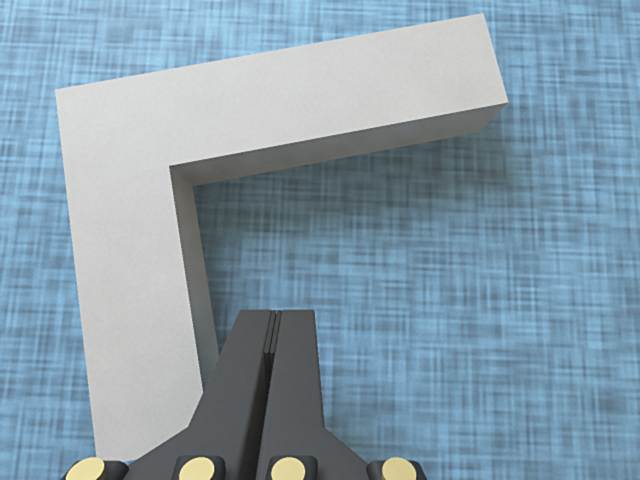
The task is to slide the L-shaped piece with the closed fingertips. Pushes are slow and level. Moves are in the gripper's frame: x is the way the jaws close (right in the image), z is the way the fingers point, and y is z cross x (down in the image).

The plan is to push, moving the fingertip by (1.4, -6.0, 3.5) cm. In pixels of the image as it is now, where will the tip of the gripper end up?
(332, 85)

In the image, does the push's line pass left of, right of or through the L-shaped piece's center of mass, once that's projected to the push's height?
Right of it

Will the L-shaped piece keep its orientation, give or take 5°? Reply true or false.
false

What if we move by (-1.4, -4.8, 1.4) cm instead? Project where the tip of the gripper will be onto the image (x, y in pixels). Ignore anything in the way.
(217, 140)

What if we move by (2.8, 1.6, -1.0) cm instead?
(390, 419)

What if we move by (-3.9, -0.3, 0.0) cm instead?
(123, 330)
